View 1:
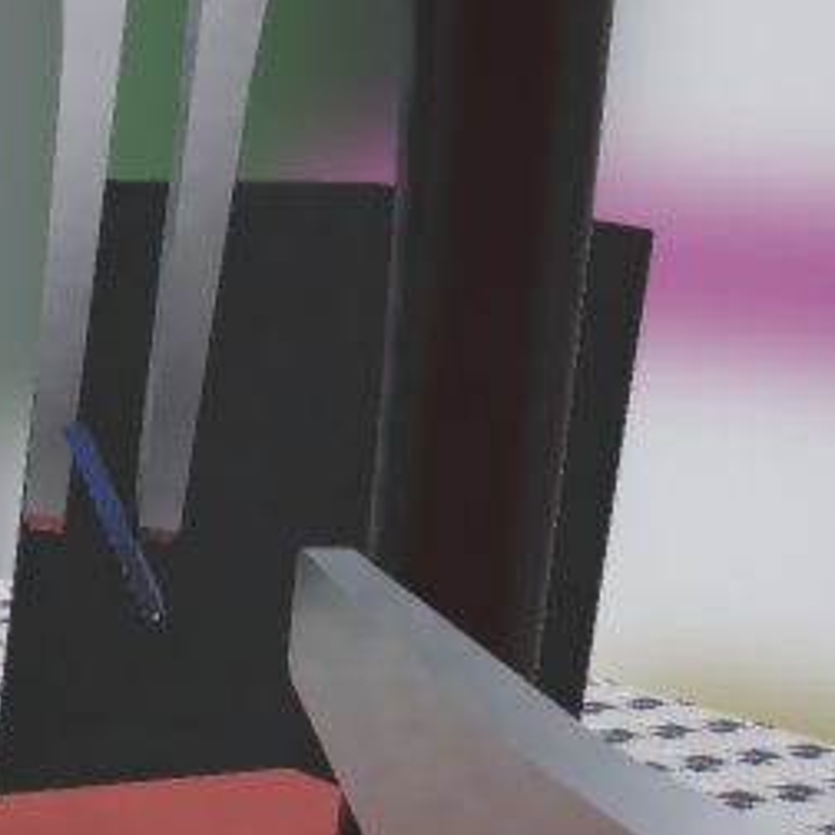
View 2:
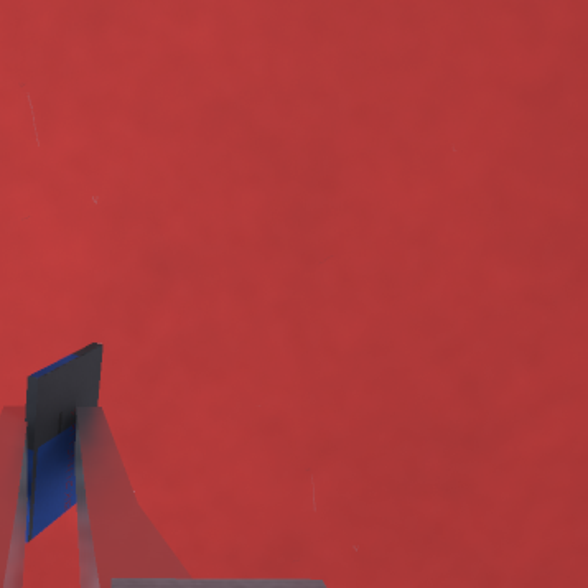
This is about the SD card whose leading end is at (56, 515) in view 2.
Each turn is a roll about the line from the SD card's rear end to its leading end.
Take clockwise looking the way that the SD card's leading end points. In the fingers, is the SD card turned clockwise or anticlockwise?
clockwise
